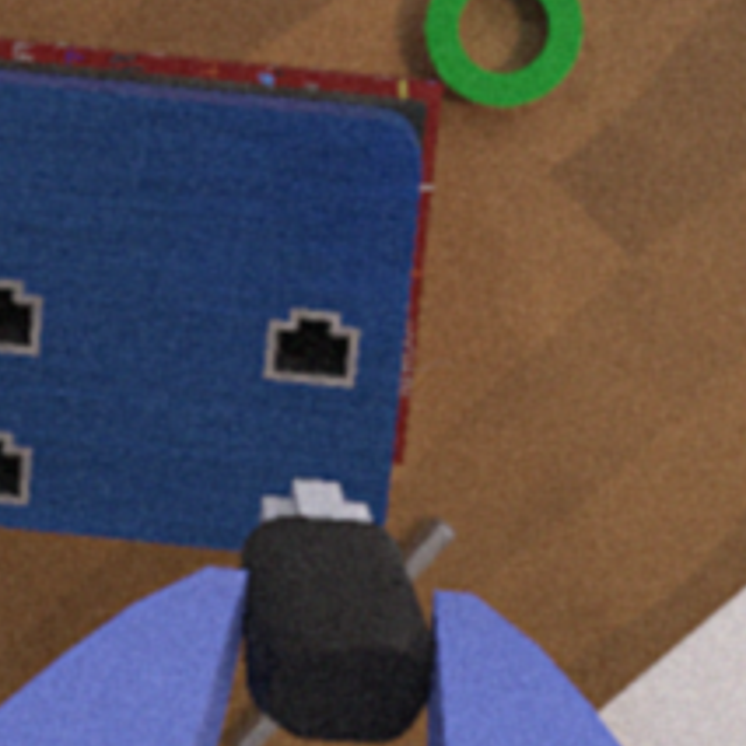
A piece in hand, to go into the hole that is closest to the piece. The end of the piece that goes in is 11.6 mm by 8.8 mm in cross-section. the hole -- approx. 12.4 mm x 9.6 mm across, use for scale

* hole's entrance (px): (311, 353)
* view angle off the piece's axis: 17.0°

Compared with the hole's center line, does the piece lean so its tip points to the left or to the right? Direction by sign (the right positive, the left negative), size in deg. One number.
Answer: -6.6

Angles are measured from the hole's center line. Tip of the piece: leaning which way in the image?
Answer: Left

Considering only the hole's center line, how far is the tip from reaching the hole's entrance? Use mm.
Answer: Hard to tell when looking along the axis: probably 78 to 108 mm. A side view would settle it.
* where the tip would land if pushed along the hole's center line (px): (340, 374)

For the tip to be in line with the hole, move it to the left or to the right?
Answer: left

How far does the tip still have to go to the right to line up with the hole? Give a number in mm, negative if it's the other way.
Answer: -4.7

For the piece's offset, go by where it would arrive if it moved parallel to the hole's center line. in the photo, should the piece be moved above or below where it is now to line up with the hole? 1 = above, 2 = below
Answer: 1
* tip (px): (311, 528)
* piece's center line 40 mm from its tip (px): (338, 654)
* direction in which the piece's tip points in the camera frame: [-0.09, -0.15, 0.99]
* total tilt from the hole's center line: 6.6°
